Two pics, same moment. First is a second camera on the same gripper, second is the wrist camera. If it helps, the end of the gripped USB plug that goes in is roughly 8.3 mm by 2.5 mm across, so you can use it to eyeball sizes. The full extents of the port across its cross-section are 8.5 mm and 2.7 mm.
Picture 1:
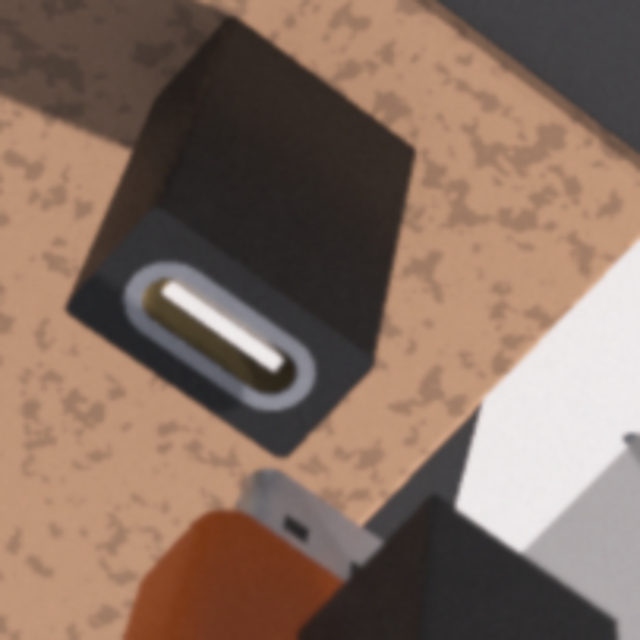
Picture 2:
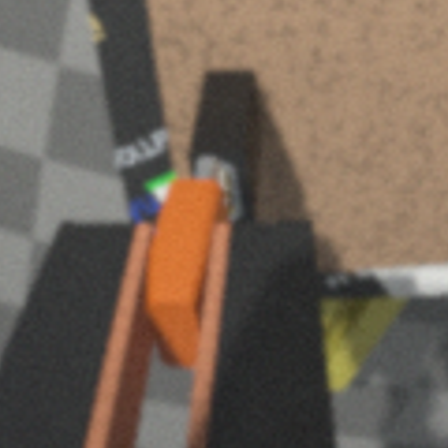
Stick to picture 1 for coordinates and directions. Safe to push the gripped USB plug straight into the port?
No. Tilt the gripped USB plug's tail end 3° farther from the camera, pivoting on its leading end. Move the gripped USB plug 6.6 mm left and 3.5 mm closer to the camera. Then push it straight in.
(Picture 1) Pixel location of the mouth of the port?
(220, 336)
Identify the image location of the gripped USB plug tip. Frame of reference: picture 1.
(320, 525)
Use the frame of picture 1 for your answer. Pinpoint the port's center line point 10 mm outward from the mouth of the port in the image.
(178, 471)
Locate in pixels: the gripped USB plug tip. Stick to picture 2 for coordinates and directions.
(212, 181)
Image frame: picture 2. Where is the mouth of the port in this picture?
(221, 192)
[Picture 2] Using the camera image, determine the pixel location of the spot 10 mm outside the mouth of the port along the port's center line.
(214, 244)
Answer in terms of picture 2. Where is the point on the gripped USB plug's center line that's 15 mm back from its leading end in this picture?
(191, 270)
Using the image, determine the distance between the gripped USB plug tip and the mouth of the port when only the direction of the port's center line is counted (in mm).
7.1
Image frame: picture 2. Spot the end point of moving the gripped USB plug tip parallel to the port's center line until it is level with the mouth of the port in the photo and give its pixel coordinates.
(217, 146)
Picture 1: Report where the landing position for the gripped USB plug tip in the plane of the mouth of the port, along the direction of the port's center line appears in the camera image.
(341, 427)
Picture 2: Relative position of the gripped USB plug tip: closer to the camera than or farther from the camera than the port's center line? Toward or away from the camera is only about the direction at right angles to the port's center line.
Closer
